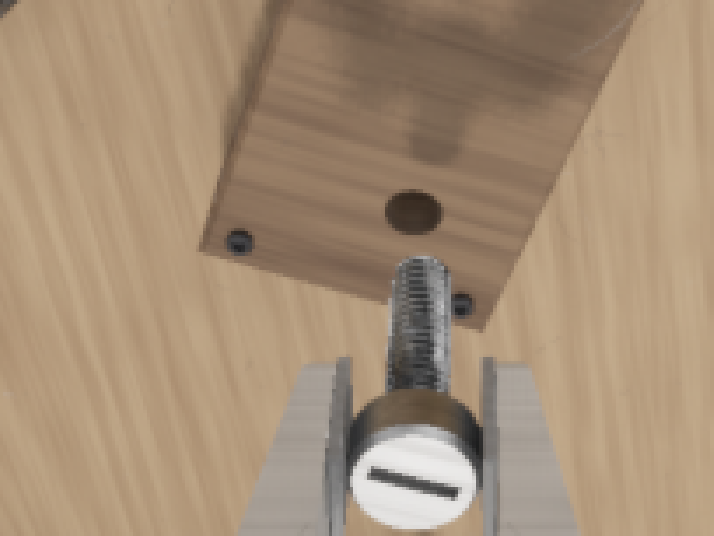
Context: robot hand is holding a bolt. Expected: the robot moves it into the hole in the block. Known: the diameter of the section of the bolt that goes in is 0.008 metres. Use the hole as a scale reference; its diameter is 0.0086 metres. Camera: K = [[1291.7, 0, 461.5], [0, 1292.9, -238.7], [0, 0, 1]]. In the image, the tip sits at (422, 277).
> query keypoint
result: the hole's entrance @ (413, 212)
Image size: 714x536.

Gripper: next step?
Swing the bolt's tail end 4 deg away from the viewer, pivoting on its tip. Move the bolt 2 mm to the left and 5 mm away from the viewer. Then push it straight in.
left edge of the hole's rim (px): (384, 210)
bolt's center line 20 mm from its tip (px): (417, 397)
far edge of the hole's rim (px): (412, 235)
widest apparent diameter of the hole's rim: 58 px
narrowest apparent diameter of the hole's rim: 45 px
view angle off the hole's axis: 43 deg
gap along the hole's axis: 17 mm
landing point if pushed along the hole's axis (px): (429, 185)
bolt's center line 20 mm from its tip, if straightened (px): (412, 405)
